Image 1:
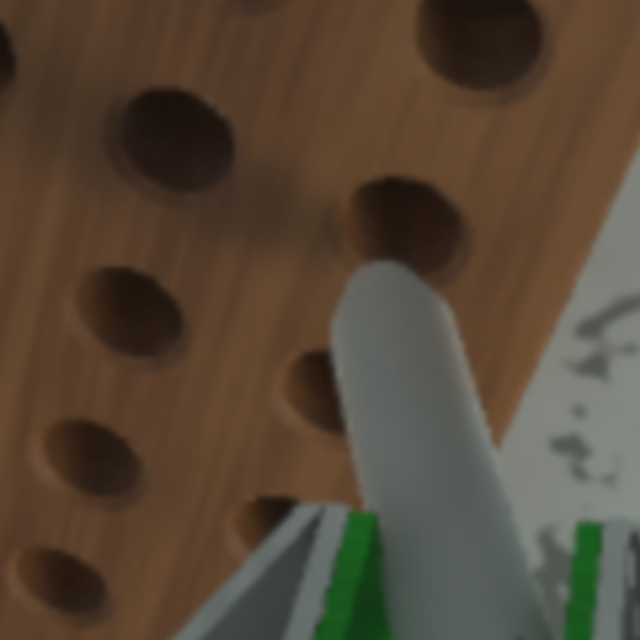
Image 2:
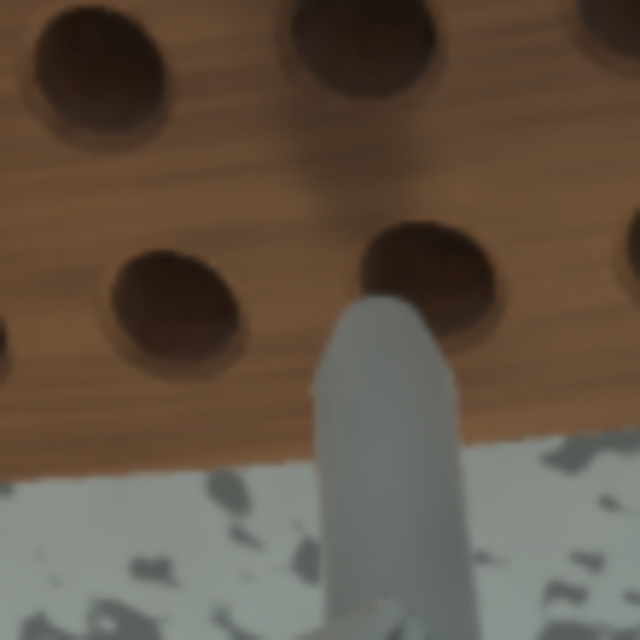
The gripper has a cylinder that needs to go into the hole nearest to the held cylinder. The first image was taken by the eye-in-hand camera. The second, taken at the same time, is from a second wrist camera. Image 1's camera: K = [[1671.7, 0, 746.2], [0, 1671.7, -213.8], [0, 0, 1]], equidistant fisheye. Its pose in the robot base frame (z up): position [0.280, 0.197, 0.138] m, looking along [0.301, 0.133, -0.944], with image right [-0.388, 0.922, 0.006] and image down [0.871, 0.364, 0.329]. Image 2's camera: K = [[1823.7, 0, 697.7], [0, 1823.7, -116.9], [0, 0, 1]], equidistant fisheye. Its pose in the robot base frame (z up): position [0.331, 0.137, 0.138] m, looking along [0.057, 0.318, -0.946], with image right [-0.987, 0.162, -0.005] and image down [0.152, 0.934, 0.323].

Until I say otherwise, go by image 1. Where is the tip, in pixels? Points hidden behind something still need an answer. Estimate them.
(381, 290)
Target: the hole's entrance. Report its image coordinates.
(399, 235)
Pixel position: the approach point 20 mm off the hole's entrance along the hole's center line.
(352, 390)
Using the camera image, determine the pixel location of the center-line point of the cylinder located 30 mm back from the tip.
(446, 541)
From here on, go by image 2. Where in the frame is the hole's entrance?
(424, 287)
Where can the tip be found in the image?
(379, 324)
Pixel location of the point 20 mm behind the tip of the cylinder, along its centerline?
(396, 554)
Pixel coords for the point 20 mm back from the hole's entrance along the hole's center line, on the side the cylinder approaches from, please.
(382, 452)
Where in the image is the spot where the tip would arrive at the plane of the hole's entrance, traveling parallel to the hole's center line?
(388, 293)
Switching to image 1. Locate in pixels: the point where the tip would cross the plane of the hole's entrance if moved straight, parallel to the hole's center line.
(391, 260)
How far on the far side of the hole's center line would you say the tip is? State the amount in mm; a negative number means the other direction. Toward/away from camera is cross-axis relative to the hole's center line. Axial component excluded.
2.8
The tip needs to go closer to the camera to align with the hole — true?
Yes
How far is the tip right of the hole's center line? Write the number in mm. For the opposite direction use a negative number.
0.0
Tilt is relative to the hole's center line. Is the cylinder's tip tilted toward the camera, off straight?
No.
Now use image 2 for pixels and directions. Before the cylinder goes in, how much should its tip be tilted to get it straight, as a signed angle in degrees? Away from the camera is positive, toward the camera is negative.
+11.4°
